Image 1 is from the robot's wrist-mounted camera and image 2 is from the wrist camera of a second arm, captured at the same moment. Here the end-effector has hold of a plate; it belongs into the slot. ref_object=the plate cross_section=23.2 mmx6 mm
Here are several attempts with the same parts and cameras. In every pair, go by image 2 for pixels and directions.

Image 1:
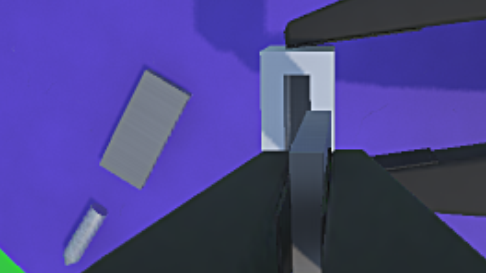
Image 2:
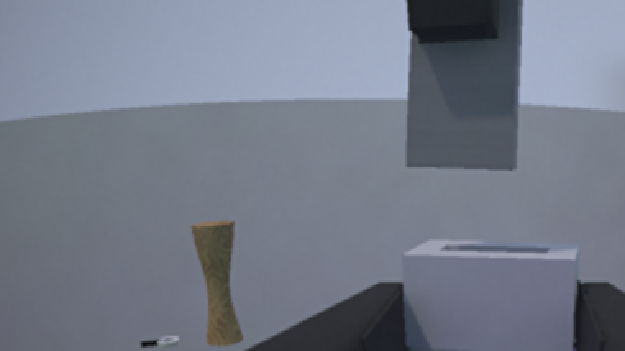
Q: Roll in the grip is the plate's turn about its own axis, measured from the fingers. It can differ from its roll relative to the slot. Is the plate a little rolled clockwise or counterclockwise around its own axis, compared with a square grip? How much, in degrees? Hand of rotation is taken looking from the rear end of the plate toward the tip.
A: 0°
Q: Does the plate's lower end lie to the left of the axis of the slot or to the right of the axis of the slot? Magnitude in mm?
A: Left, 7.4 mm
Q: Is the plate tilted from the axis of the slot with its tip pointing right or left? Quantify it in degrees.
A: Left, 2°
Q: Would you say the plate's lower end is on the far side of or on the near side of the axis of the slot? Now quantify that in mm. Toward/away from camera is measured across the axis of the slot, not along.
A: Near side, 5.6 mm
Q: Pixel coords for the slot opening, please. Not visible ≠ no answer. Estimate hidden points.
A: x=494, y=248

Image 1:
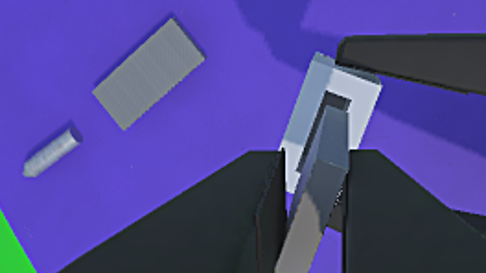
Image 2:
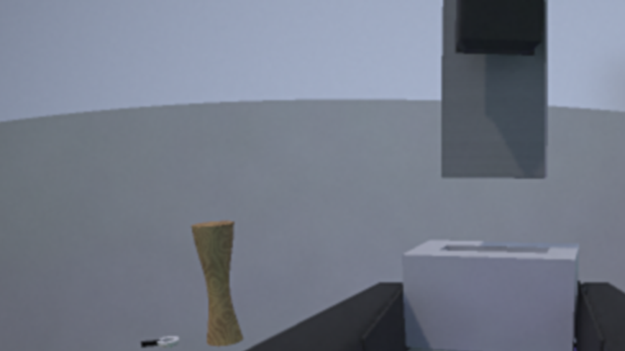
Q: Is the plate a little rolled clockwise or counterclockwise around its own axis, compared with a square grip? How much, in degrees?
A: Clockwise, 21°
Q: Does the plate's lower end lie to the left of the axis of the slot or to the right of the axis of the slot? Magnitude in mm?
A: 0.0 mm
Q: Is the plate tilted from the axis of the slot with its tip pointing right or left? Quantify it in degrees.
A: 0°
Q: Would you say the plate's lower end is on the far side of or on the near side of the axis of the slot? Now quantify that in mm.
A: Near side, 0.3 mm
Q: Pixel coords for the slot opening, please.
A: x=494, y=248
